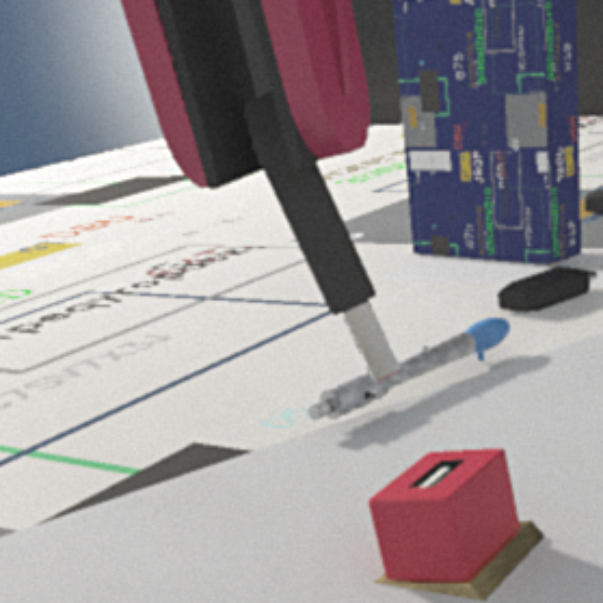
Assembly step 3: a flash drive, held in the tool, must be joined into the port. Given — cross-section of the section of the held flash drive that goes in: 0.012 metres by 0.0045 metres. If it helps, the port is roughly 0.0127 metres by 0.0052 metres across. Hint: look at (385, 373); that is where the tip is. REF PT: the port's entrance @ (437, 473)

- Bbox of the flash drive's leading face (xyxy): [370, 365, 401, 382]
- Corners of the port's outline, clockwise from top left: (406, 488), (440, 460), (467, 459), (433, 487)
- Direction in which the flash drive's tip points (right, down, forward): [0.43, 0.87, 0.22]
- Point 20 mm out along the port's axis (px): (412, 357)
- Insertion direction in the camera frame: [0.23, 0.90, 0.36]
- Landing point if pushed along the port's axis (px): (410, 481)
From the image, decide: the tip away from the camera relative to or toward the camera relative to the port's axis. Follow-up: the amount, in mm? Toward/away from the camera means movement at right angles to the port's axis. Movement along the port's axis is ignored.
1 mm toward
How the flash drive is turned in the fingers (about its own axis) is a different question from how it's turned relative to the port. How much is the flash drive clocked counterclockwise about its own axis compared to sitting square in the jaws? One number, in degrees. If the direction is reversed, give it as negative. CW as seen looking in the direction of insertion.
24
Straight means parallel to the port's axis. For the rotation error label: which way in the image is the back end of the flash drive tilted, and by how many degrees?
Left, 12°
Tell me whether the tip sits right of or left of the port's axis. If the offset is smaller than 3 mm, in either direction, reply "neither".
Left
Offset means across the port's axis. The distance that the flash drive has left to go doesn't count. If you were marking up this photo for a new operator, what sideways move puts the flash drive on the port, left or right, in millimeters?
Right, 5 mm
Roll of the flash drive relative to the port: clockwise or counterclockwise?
Counterclockwise
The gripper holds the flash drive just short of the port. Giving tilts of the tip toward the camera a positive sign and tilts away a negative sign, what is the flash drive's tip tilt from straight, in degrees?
+7°
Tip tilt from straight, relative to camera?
7° toward the camera.
